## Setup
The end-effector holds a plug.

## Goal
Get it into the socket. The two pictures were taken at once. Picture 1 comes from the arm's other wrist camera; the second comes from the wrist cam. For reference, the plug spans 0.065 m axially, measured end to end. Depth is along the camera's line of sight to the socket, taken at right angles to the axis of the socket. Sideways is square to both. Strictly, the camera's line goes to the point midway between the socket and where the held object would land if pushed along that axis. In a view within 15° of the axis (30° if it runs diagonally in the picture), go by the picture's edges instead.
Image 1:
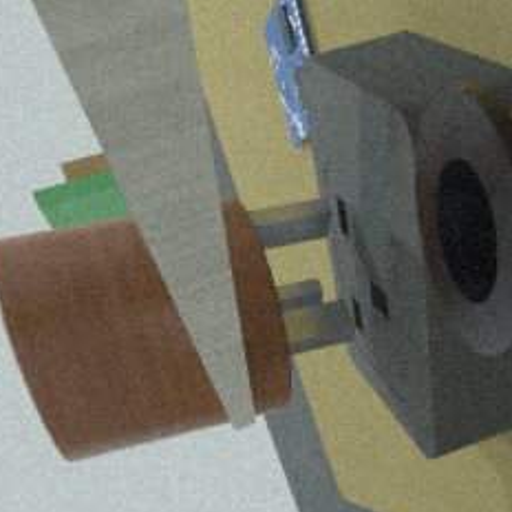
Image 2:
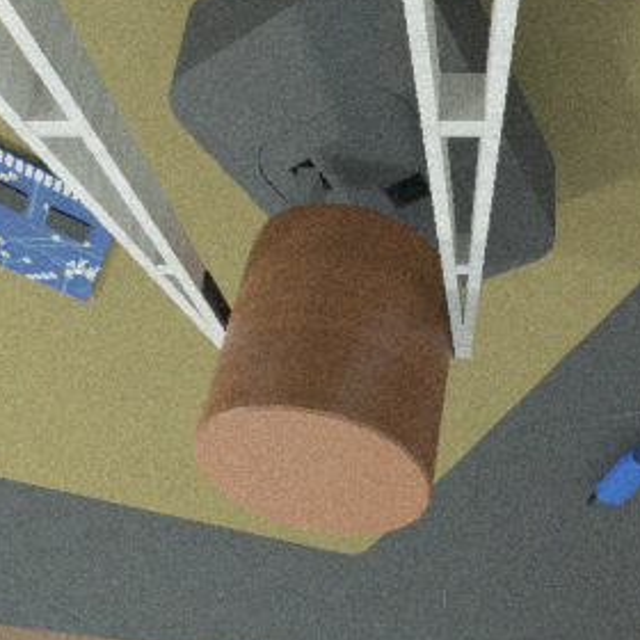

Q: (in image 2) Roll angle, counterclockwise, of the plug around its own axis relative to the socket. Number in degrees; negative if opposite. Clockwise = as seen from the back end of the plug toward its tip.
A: -26
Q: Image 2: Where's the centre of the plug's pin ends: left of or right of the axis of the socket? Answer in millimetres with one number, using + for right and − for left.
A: -2
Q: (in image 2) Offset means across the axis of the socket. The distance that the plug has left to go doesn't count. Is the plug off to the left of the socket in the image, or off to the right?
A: It's off to the left.
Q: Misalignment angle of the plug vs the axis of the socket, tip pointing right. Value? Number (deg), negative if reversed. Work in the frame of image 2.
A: 4
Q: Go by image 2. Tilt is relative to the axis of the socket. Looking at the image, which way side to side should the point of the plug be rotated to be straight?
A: Left
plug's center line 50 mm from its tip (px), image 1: (108, 341)
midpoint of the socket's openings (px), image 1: (366, 286)
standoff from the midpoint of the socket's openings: 6 mm
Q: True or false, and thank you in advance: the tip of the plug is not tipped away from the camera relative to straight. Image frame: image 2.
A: False
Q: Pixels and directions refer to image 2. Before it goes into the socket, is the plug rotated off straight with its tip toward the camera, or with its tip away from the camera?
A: It's rotated with its tip away from the camera.
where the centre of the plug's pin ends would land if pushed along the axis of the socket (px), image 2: (371, 211)
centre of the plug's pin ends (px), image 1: (337, 292)
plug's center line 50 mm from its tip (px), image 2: (330, 414)
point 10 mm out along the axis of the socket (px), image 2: (375, 239)
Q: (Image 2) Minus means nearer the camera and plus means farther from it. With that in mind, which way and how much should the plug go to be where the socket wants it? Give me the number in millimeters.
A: -3 mm
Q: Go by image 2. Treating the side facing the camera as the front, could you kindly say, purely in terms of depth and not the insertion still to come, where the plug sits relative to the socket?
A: Behind it
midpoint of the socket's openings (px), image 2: (379, 204)
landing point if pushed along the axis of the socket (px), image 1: (361, 284)
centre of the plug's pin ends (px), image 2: (368, 231)
